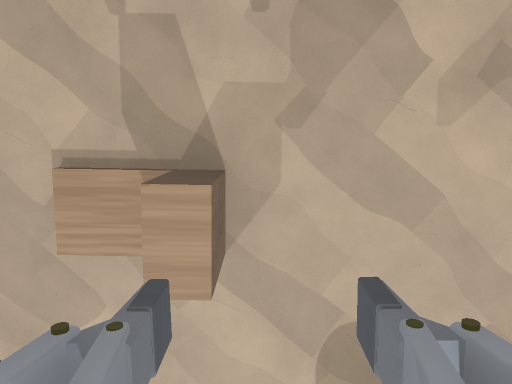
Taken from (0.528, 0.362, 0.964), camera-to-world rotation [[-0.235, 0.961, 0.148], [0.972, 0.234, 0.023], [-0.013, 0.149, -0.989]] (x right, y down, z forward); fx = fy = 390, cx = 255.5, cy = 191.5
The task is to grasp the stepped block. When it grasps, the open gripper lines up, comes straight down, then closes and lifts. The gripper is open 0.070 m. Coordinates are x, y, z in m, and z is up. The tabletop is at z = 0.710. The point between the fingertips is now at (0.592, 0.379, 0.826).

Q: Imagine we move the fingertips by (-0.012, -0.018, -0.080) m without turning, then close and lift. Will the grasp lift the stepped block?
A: No
